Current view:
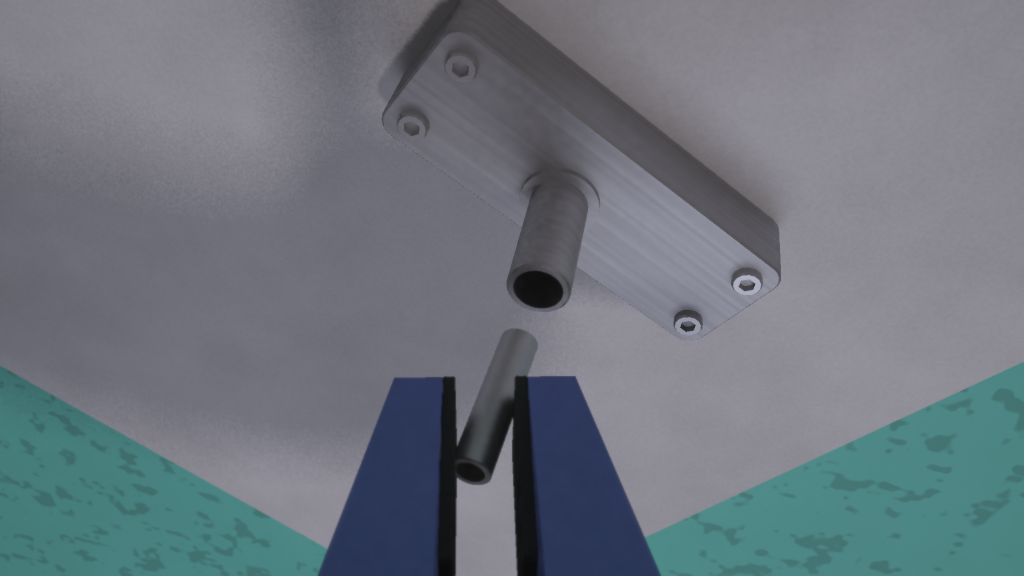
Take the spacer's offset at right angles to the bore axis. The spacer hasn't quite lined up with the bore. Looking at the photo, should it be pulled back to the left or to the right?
It should be pulled back to the right.

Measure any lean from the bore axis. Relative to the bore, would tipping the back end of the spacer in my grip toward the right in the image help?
Yes

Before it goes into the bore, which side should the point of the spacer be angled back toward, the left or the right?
It should be angled back toward the left.

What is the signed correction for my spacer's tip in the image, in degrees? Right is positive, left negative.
-4.9°

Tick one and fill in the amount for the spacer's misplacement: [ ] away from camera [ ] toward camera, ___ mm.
Away from camera, 4.2 mm

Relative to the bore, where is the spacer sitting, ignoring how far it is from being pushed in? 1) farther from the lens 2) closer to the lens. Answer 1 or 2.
1

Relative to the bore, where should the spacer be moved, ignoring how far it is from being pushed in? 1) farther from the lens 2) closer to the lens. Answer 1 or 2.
2
